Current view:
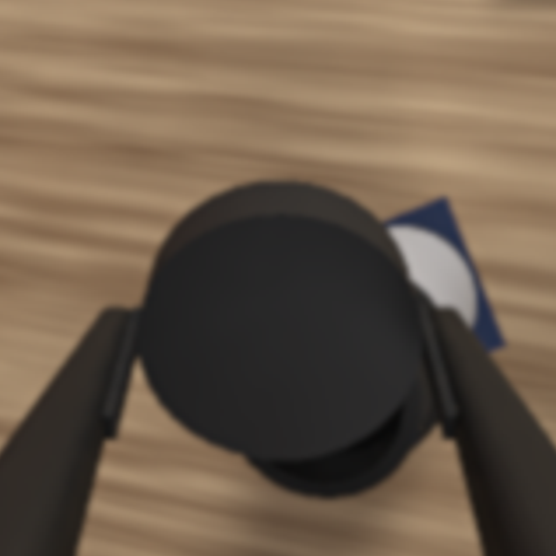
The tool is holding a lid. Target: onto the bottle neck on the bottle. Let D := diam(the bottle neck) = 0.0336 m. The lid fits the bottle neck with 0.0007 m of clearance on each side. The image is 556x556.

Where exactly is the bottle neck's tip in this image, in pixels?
(318, 402)
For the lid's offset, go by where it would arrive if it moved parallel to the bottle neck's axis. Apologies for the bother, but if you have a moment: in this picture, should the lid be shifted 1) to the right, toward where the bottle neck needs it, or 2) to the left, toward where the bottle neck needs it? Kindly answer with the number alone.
1
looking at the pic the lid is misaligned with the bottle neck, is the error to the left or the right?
to the left
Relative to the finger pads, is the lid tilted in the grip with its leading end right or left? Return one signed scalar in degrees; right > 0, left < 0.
0
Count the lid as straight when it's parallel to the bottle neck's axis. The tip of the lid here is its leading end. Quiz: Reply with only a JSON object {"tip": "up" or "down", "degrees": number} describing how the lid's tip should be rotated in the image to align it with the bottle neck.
{"tip": "down", "degrees": 19}
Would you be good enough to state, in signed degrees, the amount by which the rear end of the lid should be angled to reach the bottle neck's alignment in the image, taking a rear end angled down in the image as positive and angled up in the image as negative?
-19°
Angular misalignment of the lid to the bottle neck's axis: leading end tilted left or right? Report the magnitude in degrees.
Left, 14°
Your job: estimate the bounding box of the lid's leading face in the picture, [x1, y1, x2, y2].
[147, 179, 411, 411]
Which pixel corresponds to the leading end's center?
(279, 303)
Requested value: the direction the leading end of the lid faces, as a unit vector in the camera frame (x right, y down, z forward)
[0.00, -0.50, 0.87]
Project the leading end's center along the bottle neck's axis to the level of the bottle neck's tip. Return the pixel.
(302, 289)
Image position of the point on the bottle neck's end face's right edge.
(418, 409)
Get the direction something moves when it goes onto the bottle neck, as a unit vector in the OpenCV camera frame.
[0.25, -0.18, 0.95]
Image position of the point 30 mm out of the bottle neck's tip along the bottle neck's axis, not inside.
(270, 461)
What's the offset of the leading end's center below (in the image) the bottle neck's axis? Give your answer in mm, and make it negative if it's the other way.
-18.4
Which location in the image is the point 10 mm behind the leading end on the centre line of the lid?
(279, 339)
